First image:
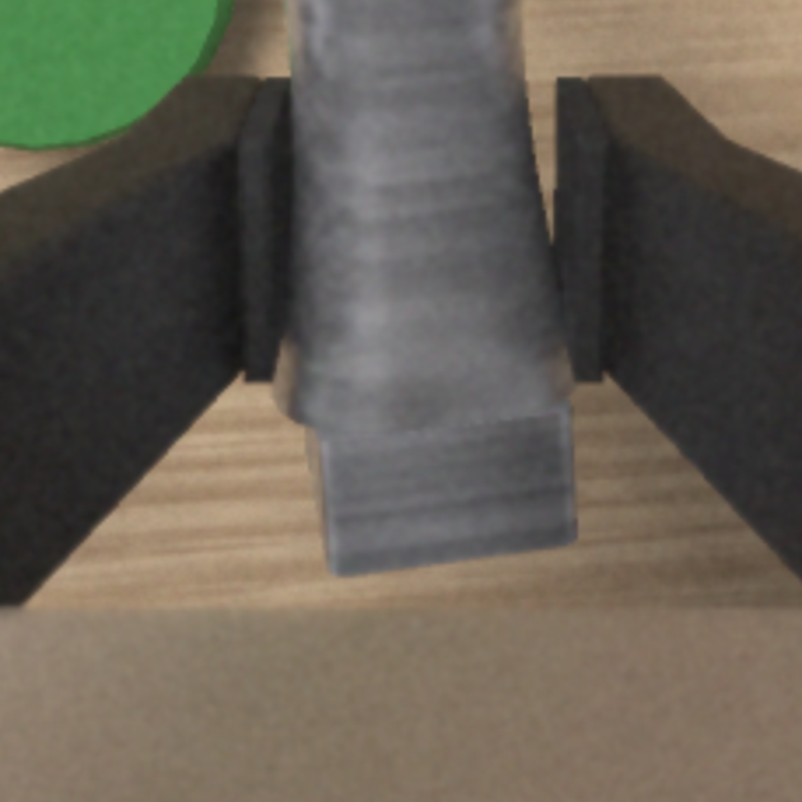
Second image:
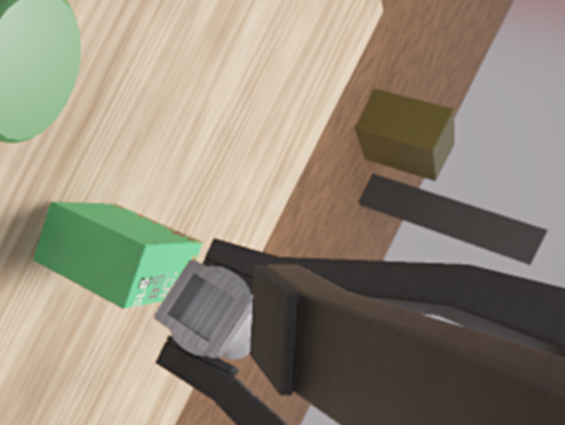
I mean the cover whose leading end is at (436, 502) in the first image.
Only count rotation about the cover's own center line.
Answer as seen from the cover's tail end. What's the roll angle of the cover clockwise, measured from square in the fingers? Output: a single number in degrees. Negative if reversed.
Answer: -9
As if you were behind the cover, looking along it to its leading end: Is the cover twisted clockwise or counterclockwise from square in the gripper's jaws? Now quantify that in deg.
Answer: counterclockwise, 9°
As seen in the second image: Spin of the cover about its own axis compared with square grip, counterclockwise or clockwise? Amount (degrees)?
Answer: clockwise, 9°
